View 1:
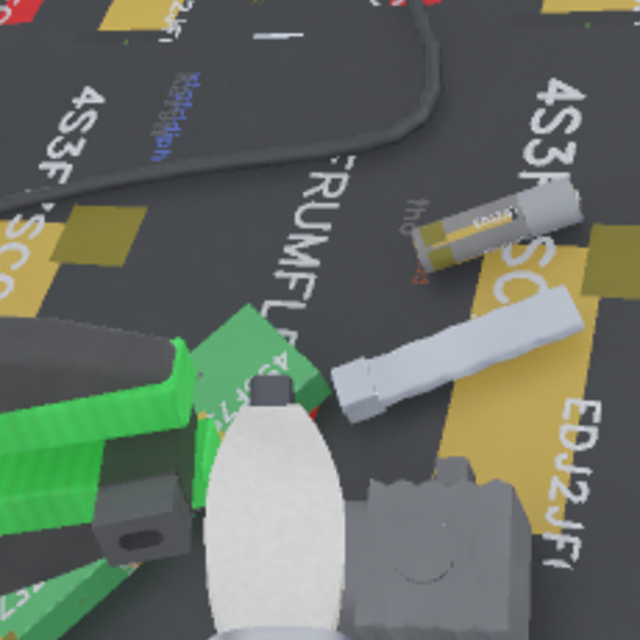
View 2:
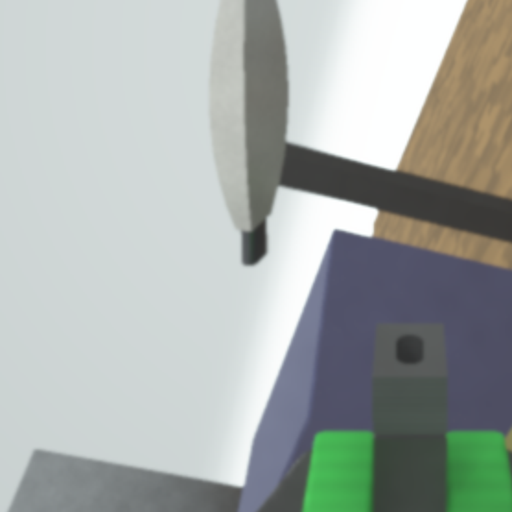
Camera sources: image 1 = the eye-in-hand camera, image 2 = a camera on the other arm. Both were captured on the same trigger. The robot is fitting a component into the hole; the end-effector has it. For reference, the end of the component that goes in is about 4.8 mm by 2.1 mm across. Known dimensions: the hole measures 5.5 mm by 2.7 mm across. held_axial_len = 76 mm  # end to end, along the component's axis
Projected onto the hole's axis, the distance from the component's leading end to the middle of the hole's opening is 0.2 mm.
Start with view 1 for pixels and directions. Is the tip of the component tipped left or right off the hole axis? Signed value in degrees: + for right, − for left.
0
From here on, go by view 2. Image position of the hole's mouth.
(409, 349)
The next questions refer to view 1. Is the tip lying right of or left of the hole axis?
Right
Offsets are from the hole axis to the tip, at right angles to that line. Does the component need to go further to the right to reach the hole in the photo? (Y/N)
N
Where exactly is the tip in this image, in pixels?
(271, 381)
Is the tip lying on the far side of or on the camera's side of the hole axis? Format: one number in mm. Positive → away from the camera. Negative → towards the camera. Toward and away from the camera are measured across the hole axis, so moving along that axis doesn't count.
-25.0
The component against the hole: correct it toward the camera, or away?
away
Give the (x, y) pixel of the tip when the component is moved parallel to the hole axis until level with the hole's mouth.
(271, 380)
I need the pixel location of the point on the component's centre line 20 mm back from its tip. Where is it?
(274, 525)
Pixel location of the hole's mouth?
(140, 540)
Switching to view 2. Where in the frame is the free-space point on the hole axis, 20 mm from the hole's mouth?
(409, 155)
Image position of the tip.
(254, 258)
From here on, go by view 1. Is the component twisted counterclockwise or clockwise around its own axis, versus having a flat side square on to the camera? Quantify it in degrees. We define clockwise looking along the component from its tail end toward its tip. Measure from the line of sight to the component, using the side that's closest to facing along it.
1 deg clockwise
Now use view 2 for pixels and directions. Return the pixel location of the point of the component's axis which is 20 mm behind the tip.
(251, 103)
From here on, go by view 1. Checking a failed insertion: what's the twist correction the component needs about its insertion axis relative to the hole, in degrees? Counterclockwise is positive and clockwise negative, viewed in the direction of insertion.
15°
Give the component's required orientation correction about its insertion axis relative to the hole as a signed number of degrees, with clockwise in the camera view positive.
-15°
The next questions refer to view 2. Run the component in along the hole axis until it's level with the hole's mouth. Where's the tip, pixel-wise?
(254, 259)
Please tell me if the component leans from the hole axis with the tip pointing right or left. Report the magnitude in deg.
1 deg left
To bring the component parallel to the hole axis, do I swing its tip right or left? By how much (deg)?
1 deg right
